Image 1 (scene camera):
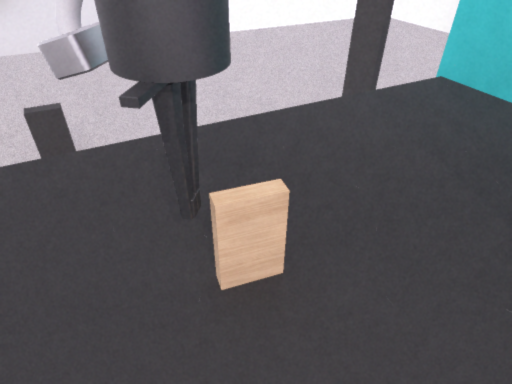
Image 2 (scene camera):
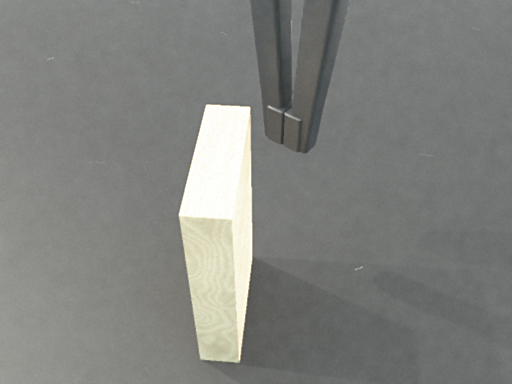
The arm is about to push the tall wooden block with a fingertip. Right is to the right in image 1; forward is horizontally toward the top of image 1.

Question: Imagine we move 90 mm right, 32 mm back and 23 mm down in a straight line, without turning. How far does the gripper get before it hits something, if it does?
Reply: About 15 mm
